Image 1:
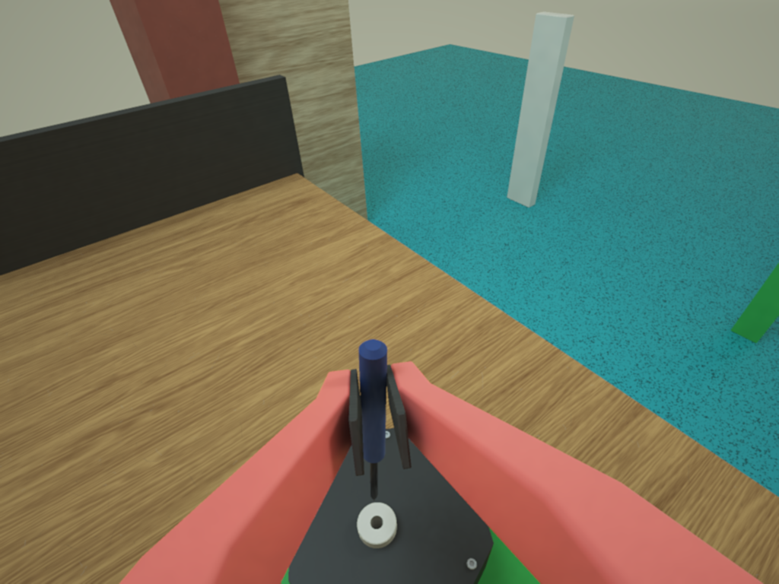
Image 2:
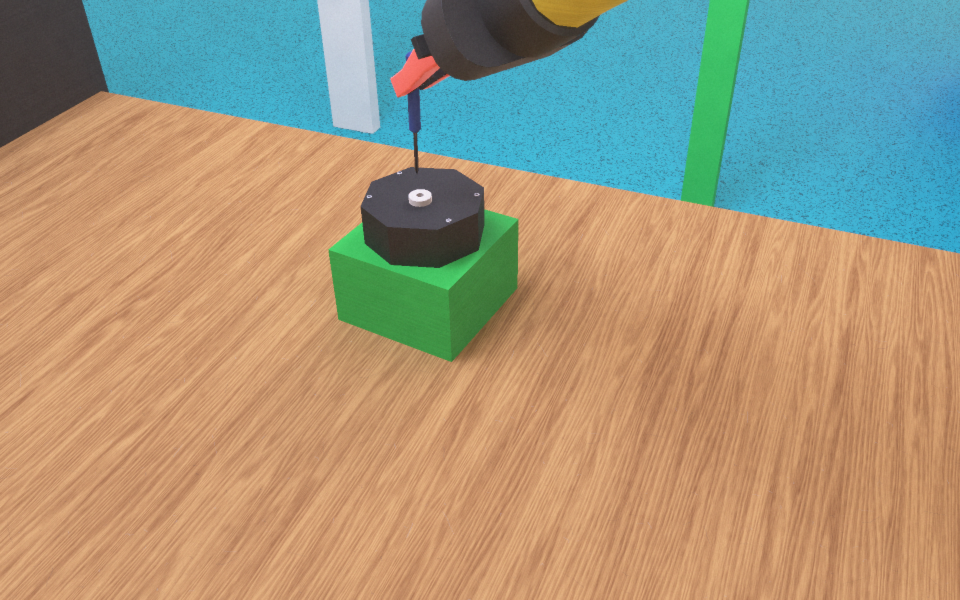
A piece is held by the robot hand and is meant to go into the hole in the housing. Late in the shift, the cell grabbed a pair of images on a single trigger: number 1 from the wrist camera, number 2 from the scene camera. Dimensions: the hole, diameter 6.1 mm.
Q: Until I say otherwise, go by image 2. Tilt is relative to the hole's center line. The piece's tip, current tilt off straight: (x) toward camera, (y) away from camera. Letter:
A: x
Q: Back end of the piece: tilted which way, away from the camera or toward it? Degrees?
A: Away from the camera, 6°
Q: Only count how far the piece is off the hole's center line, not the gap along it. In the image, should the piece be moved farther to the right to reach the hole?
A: Yes
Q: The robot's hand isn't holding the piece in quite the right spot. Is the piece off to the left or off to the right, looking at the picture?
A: It's off to the left.
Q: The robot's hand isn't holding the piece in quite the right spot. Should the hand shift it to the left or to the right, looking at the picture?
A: It should shift it to the right.
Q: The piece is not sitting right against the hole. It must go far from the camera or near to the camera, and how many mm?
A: Near to the camera, by 2.5 mm.
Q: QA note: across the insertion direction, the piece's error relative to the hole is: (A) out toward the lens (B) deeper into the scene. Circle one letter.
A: B
